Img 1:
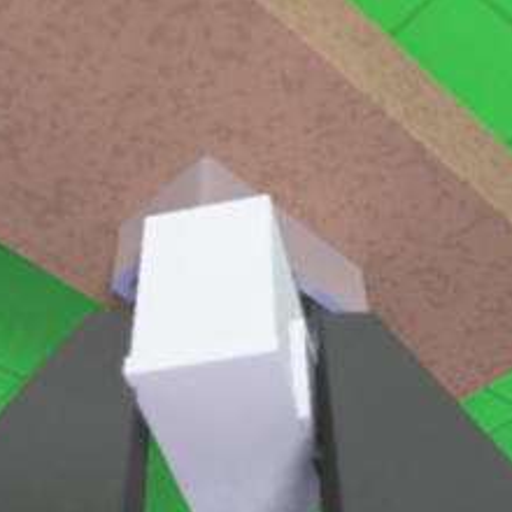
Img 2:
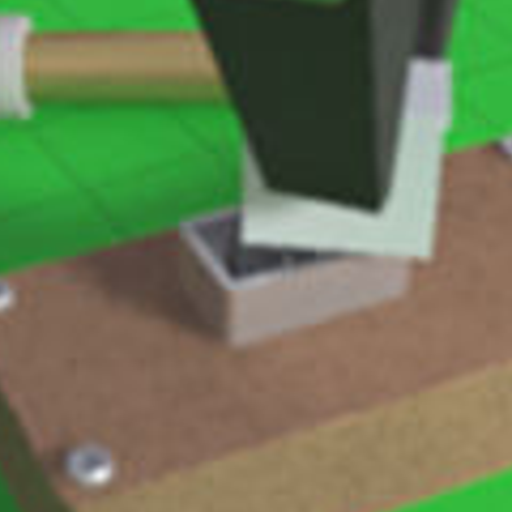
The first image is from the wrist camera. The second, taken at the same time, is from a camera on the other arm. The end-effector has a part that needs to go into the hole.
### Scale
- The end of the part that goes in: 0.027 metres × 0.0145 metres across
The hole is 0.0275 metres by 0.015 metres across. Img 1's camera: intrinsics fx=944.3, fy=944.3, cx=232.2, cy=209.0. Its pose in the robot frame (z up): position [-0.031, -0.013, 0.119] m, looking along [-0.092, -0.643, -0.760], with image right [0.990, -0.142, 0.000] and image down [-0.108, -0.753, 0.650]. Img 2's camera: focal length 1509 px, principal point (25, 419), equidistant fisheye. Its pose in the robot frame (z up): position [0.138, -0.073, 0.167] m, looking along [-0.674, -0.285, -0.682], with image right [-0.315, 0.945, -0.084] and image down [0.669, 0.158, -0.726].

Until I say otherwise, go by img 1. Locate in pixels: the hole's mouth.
(243, 308)

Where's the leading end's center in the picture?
(234, 285)

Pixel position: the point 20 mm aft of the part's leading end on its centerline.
(234, 417)

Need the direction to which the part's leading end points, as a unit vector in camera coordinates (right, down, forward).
[0.00, -0.65, 0.76]

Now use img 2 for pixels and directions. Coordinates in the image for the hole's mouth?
(294, 230)

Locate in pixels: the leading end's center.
(339, 222)

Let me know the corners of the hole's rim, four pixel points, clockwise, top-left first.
(189, 226), (350, 182), (399, 234), (233, 282)

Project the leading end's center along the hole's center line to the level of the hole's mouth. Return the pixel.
(339, 235)

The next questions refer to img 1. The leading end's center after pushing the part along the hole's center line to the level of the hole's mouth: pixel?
(234, 272)

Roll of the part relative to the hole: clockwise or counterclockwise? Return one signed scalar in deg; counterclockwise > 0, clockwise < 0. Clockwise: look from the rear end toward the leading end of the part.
-33

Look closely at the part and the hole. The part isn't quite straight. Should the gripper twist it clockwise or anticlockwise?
anticlockwise

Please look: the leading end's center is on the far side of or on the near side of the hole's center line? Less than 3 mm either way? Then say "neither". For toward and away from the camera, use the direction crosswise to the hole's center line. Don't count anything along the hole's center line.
near side

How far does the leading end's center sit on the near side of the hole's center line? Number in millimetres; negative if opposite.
7

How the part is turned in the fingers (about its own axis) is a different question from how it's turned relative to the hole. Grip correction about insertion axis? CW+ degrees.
+14°

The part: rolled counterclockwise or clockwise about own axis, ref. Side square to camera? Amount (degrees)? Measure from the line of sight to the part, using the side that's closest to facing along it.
counterclockwise, 13°

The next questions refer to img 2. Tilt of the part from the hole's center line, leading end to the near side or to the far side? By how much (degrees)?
0°

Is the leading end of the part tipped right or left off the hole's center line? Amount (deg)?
0°
